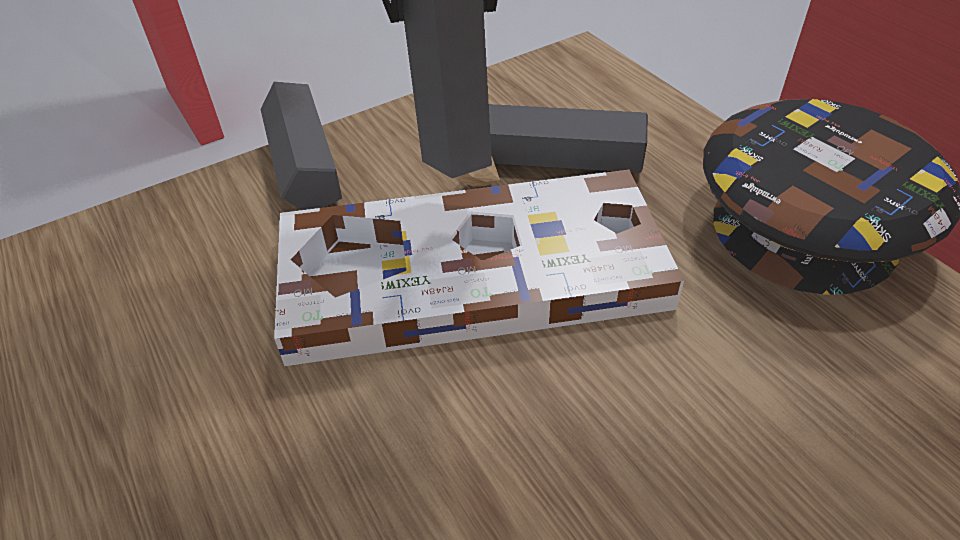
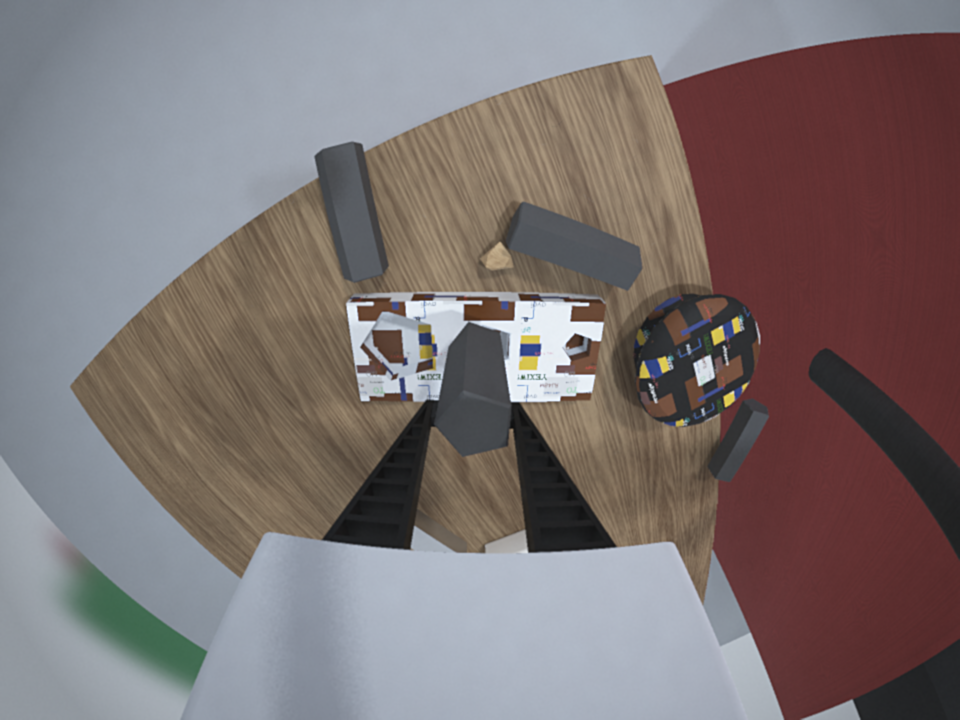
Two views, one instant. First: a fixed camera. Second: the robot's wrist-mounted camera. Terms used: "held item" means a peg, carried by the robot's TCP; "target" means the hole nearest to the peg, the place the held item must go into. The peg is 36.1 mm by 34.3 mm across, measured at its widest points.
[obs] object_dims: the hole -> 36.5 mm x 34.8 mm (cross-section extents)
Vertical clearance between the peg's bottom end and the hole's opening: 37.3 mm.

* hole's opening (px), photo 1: [487, 233]
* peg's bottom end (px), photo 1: [459, 159]
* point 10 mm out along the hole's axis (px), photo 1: [487, 220]
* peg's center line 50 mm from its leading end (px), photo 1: [451, 68]
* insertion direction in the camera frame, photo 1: [0.03, 0.69, 0.72]
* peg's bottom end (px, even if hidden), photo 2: [476, 346]
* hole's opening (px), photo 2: [489, 347]
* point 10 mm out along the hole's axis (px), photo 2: [490, 352]
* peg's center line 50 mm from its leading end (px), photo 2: [476, 379]
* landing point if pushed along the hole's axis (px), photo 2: [475, 325]
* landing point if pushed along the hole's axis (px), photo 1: [462, 213]
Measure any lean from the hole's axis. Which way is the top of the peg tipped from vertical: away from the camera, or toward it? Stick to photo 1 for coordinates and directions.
away
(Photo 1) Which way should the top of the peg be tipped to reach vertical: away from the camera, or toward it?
toward
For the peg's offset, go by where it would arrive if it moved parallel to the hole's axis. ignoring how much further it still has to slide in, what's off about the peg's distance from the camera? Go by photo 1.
it's too far
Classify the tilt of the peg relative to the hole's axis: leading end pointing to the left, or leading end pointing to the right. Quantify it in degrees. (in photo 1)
right, 1.6°
